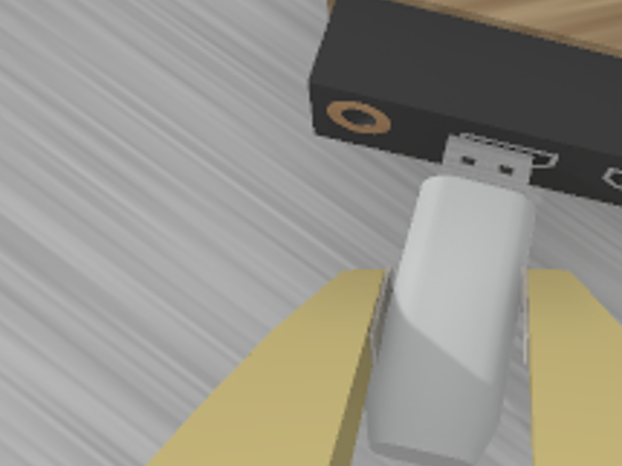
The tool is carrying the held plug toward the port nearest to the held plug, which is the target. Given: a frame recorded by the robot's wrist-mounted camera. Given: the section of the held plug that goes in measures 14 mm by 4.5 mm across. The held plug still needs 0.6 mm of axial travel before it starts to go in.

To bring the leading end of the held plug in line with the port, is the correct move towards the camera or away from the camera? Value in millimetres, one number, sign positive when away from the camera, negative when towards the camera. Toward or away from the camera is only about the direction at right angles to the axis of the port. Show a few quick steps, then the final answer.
Tip at [489, 151], port at [507, 152]
Gap along the axis ≈ 0.6 mm
Pushed straight in, it lands at [490, 148]
Its miss has a component of 0.5 px towards the camera
Scale that way ≈ 2.66 px/mm
Offset = 0.5 / 2.66 = 0.2 mm
=> 0.2

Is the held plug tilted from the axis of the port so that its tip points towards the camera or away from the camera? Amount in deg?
Away, 10 degrees
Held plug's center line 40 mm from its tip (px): [437, 387]
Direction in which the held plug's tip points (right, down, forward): [0.16, -0.80, 0.58]
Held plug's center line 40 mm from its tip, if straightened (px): [436, 399]
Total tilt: 10 degrees
